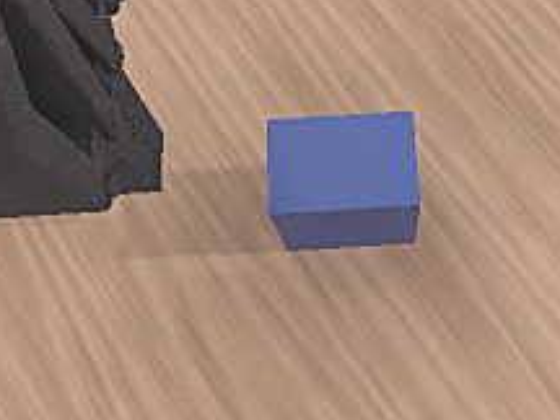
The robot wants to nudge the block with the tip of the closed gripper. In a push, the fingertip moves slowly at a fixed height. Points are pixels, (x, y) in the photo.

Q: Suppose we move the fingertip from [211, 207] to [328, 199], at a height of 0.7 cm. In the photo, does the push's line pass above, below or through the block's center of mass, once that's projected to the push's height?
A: Through it

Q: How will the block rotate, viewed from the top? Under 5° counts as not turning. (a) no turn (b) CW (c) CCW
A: a
